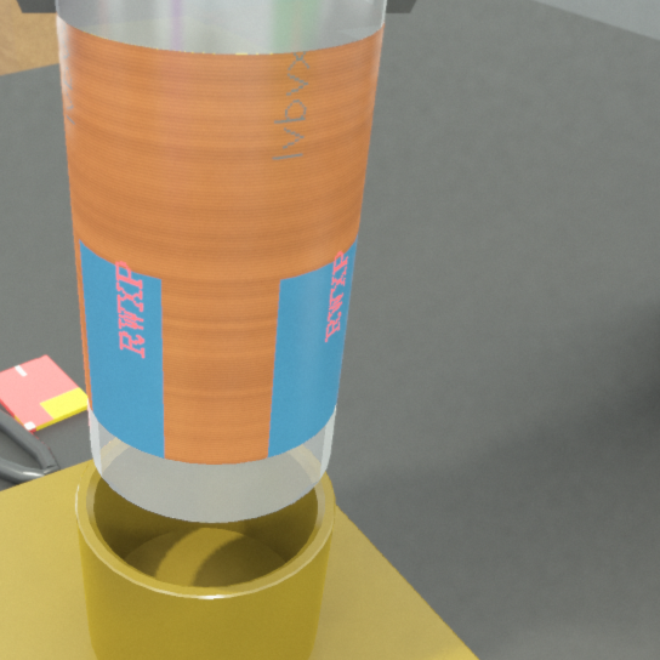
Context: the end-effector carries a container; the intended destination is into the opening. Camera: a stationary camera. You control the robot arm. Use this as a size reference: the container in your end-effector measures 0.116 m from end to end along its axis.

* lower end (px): [211, 447]
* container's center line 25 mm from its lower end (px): [213, 343]
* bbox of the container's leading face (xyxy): [102, 386, 319, 522]
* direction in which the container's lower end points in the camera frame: [-0.04, 0.80, 0.60]
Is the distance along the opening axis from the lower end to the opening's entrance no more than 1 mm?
no
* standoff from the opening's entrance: 0.0187 m
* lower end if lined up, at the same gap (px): [207, 430]
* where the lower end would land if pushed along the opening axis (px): [209, 511]
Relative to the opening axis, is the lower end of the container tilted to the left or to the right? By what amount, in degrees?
0°
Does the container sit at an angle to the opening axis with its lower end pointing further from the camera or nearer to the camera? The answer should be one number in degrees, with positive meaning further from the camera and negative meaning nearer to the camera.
-3
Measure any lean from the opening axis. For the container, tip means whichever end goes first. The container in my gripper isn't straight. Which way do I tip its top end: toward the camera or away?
Toward the camera.
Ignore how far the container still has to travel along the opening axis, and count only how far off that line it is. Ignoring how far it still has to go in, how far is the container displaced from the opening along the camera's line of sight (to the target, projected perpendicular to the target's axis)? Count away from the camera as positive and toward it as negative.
-5.2 mm
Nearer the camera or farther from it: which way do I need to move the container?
Farther from it.
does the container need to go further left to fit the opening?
yes
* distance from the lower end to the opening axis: 0.0053 m
